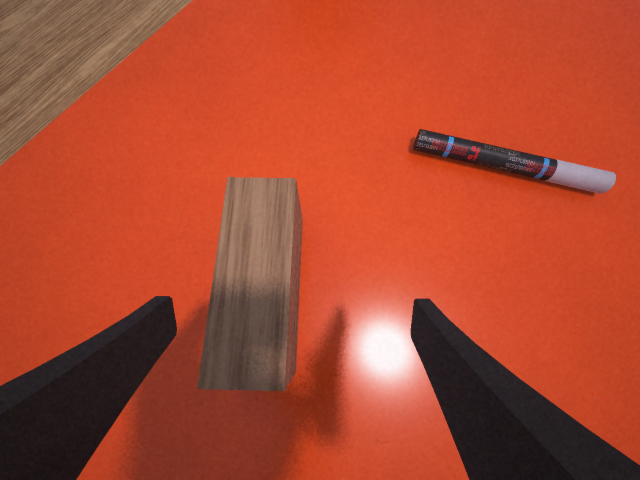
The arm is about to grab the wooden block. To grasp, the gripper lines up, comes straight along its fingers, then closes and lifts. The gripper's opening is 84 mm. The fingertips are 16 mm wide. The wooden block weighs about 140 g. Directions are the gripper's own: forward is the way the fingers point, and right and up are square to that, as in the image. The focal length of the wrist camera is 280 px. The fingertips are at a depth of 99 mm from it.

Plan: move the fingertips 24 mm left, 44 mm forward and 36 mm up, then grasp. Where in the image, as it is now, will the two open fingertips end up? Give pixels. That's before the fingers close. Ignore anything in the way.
[160, 194] and [340, 195]

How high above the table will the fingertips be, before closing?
75 mm

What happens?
The fingers miss it, and close on air.

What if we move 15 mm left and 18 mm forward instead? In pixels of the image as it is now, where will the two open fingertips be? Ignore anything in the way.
[159, 290] and [362, 292]

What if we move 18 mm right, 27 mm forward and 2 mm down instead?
[245, 286] and [432, 287]

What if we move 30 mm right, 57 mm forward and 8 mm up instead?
[280, 245] and [436, 246]

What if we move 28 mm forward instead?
[206, 280] and [392, 281]
